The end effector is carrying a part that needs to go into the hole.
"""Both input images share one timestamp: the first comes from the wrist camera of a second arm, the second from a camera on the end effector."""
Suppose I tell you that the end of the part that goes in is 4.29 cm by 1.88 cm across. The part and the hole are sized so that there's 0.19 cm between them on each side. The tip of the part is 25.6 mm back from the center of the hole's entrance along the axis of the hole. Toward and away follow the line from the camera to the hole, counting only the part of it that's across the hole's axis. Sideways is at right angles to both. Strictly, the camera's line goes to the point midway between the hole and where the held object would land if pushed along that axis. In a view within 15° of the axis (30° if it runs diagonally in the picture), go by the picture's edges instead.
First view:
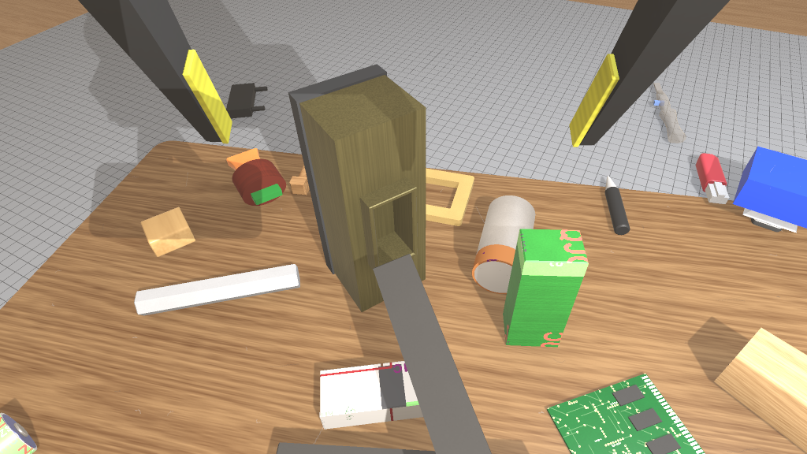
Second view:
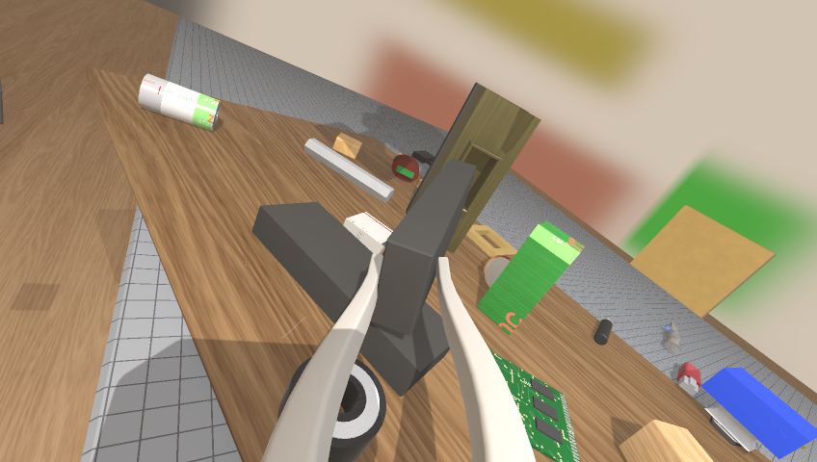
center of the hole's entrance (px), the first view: [395, 233]
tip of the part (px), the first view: [401, 280]
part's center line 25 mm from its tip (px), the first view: [417, 323]
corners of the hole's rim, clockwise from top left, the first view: [374, 210], [412, 193], [414, 253], [380, 270]
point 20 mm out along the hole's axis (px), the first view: [416, 256]
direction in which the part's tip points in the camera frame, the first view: [-0.31, -0.75, 0.58]
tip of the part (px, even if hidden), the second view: [455, 189]
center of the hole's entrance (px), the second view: [469, 180]
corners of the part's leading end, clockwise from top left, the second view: [451, 159], [475, 166], [459, 218], [437, 211]
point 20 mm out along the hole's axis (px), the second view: [473, 189]
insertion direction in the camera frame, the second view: [0.03, -0.45, 0.89]
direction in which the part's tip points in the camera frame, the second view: [0.30, -0.43, 0.85]
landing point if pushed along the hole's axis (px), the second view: [452, 178]
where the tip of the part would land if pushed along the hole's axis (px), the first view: [376, 249]
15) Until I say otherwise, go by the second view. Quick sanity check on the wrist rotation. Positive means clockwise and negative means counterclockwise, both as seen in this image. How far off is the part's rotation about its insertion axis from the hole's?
-14°
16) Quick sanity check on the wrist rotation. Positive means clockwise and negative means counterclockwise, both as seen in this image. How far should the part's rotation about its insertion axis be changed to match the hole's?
14°
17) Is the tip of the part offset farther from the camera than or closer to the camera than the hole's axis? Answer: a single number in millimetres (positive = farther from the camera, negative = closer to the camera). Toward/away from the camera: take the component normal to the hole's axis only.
-6.3
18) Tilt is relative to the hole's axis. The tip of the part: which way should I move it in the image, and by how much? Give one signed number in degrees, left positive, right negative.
14°
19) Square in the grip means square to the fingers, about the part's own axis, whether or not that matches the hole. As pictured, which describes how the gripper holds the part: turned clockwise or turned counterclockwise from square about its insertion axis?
It's held turned clockwise from square.
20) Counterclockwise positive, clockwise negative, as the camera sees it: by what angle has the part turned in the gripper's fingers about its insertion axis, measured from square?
-10°
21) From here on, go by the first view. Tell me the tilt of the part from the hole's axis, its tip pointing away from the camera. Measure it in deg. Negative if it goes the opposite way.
-1
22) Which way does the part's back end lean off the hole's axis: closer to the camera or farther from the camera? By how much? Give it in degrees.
1 degree farther
